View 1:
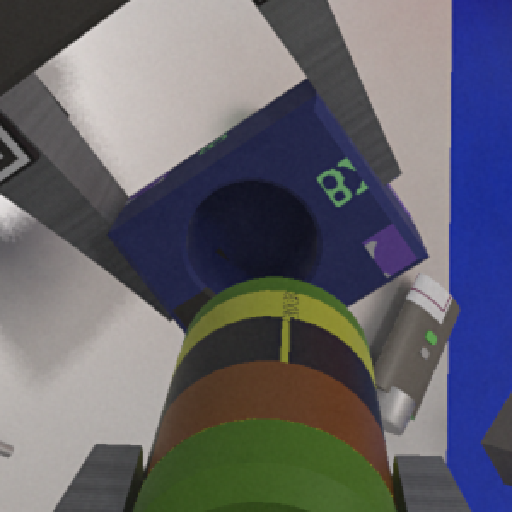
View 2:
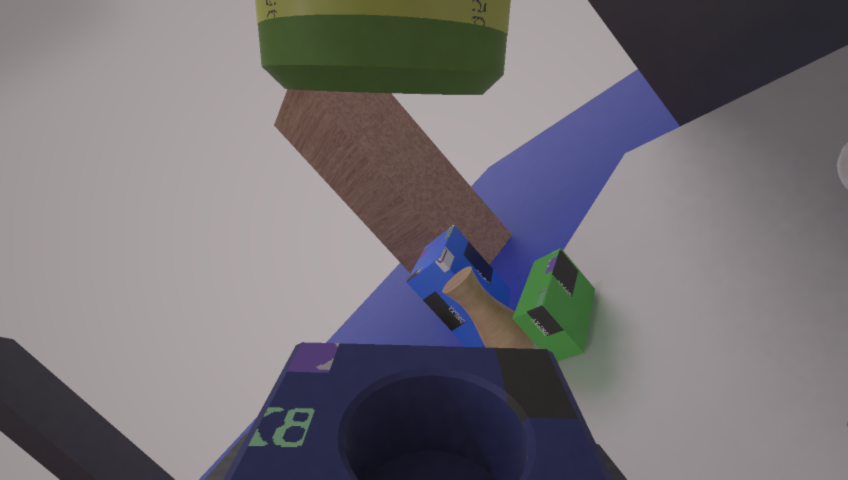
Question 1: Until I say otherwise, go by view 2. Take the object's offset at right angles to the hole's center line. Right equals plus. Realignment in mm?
7.0 mm
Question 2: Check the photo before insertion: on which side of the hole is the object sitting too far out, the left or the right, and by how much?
The left, 7.0 mm
